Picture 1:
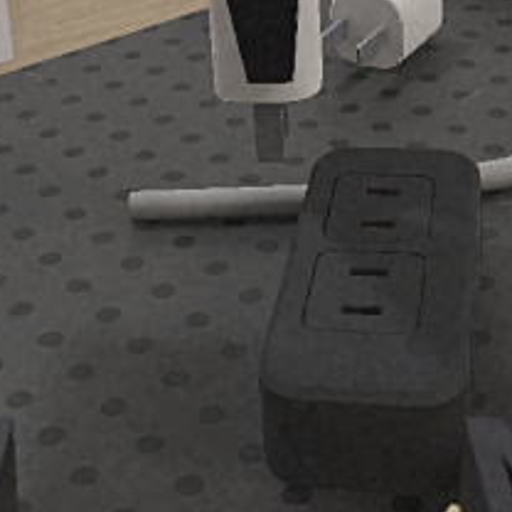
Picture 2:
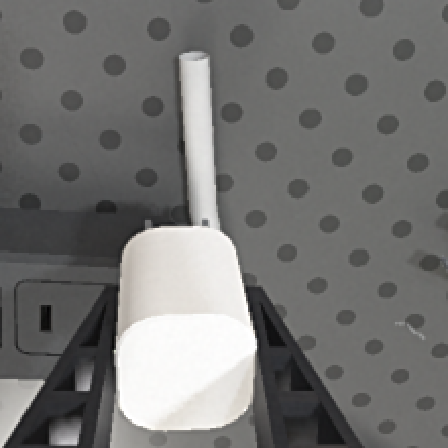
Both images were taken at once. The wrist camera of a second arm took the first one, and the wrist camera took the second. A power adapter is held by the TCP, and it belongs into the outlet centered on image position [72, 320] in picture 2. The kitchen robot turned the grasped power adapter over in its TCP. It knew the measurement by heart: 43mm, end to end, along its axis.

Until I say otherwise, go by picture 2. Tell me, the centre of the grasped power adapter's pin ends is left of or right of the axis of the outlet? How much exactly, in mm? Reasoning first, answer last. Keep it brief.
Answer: Tip at [176, 230], outlet at [72, 320]
Gap along the axis ≈ 0.4 mm
Pushed straight in, it lands at [176, 229]
Its miss has a component of 93.0 px right
Scale that way ≈ 4.32 px/mm
Offset = 93.0 / 4.32 = 21.5 mm
Answer: Right, 21.5 mm
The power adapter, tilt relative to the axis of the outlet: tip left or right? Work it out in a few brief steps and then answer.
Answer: Tip at [176, 230]
30 mm back along its center line: [182, 322]
If it were straight, that would be at [177, 322]
The difference has a component of 4.6 px right
At about 5.5 px/mm, that's 4.6 / 5.5 = 0.8 mm
Its rear end leans asin(0.8 / 30) = 2° that way, so its tip points left
Answer: Left
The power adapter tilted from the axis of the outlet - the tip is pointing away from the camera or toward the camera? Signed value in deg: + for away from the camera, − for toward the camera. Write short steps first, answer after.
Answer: If it were straight, the power adapter would be seen about 33° from end-on
It's seen about 33° from end-on
Its rear end leans 33 - 33 = 0°
Answer: 0
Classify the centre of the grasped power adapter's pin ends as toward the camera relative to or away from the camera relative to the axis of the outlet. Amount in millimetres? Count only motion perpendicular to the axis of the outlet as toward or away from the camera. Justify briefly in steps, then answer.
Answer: Picture 2: tip at [176, 230], outlet at [72, 320]
Picture 1: tip at [274, 148], outlet at [380, 206]
Let g be the gap along the axis, d the offset away from picture 2's camera, and s the offset to the right in picture 2
s ≈ 21.6 mm
In picture 2 it looks -22.1 mm out along the axis: 0.65 g + 0.75 d - 0.08 s = -22.1
In picture 1 it looks 13.6 mm out along the axis: 0.86 g - 0.08 d + 0.51 s = 13.6
Solving: g = 0.4 mm, d = -27.5 mm
Answer: Toward, 27.5 mm
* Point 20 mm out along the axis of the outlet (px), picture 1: [376, 122]
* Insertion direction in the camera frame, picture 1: [0.07, 0.93, 0.35]
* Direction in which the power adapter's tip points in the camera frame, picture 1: [0.07, 0.94, 0.33]
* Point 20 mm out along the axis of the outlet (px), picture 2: [58, 386]
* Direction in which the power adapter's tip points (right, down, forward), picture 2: [-0.05, -0.33, 0.94]
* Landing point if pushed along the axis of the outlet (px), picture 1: [274, 150]
